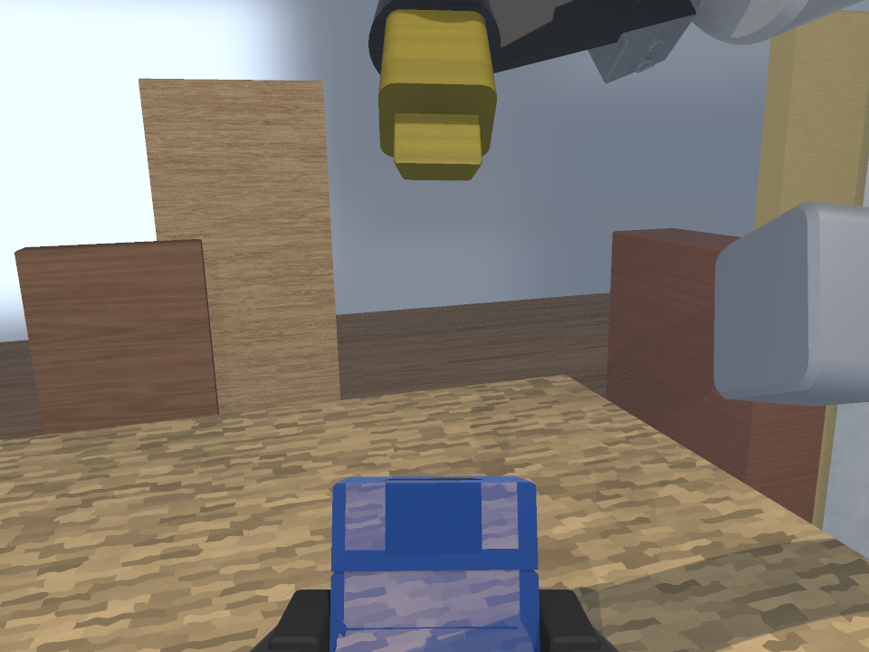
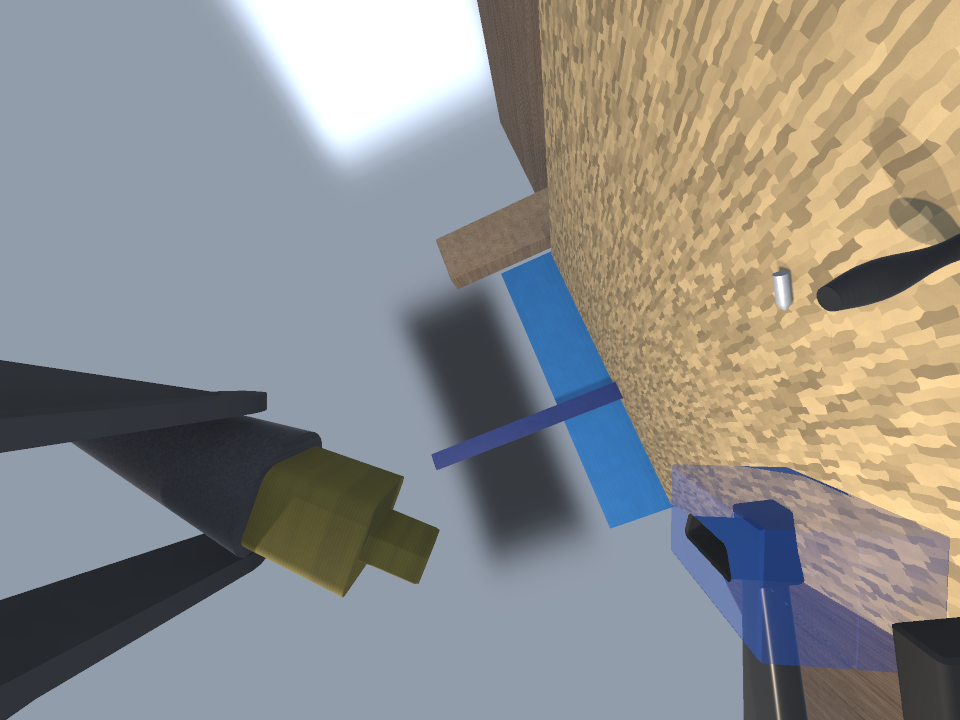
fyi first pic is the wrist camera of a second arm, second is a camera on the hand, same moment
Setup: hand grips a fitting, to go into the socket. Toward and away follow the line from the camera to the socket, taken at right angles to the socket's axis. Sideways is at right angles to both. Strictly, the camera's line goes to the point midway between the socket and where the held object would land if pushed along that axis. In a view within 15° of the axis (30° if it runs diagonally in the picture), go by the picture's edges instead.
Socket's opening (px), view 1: (433, 479)
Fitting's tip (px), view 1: (437, 172)
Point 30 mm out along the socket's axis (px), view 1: (432, 291)
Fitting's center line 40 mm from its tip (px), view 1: (433, 14)
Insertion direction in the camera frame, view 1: [0.00, 0.99, -0.17]
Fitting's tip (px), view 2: (430, 552)
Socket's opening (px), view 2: (705, 542)
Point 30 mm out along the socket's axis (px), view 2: (533, 534)
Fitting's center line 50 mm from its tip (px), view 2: (194, 453)
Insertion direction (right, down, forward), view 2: [1.00, 0.00, -0.09]
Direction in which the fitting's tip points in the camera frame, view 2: [0.93, 0.35, -0.07]
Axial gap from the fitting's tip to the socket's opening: 49.0 mm
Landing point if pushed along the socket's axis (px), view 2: (707, 566)
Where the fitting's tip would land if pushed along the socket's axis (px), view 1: (439, 480)
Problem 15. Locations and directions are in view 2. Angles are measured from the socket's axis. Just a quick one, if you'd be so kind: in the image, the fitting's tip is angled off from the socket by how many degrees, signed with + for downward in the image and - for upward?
+18°
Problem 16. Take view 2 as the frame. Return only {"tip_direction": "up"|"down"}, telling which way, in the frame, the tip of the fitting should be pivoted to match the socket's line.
{"tip_direction": "up"}
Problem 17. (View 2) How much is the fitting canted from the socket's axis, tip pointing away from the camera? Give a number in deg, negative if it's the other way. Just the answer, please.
+10
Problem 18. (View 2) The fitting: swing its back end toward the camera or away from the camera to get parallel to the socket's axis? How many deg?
Away, 10°
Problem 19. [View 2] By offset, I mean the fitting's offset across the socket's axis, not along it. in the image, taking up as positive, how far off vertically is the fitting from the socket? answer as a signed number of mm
-3.8 mm
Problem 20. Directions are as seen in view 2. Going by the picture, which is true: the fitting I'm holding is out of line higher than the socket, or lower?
lower
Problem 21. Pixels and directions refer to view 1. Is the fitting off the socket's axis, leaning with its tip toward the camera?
Yes
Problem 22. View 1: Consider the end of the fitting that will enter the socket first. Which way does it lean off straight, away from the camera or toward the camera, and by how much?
Toward the camera, 20°
